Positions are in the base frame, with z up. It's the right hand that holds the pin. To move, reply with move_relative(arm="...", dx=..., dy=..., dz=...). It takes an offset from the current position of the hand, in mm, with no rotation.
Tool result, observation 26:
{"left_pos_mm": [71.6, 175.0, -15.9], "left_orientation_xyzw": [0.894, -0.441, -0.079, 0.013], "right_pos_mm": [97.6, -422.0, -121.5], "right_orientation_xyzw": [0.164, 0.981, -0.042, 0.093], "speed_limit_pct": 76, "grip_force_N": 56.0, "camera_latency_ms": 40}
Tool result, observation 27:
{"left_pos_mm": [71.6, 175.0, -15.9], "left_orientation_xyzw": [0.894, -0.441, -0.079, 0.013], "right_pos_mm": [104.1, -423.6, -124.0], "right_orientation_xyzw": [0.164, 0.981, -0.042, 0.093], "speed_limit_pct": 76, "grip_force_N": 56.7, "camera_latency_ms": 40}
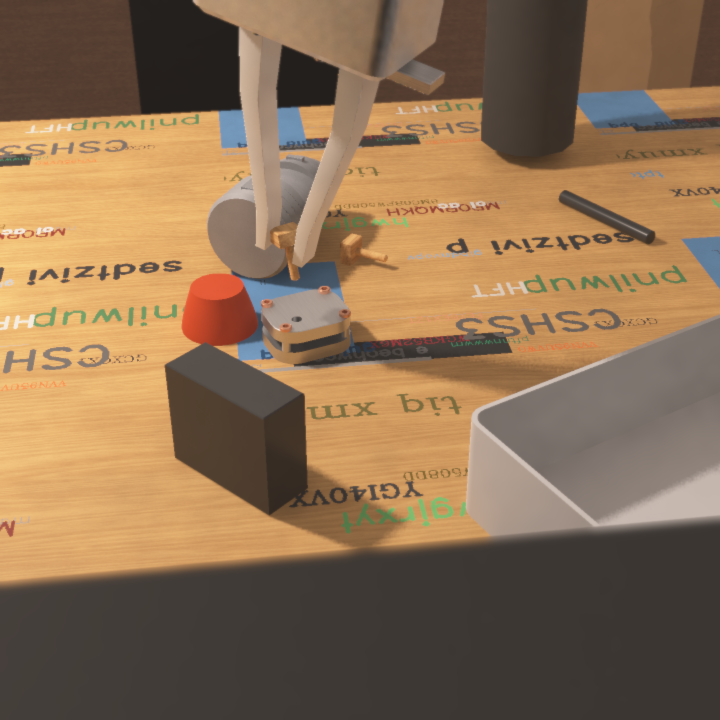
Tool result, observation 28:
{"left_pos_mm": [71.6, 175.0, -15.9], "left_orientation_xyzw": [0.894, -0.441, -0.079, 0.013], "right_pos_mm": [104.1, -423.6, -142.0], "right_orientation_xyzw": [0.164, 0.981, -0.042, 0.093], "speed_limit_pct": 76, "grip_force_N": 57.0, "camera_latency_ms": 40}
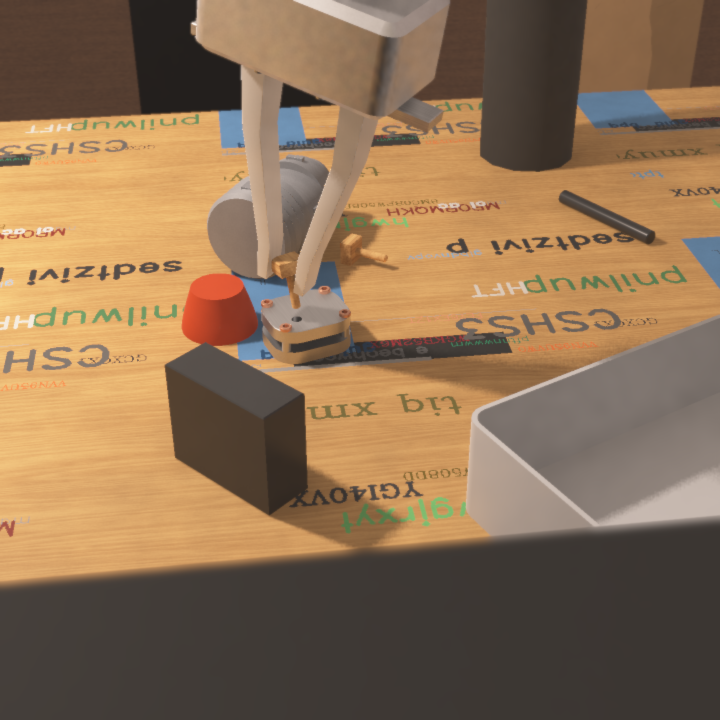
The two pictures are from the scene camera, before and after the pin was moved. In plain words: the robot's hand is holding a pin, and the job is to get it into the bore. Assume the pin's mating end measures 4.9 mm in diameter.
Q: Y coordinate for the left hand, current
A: 175.0

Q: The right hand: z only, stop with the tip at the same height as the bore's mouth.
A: move_relative(arm="right", dx=0.0, dy=0.0, dz=-7.2)

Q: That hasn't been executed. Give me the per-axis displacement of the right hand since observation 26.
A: [6.5, -1.6, -20.5]
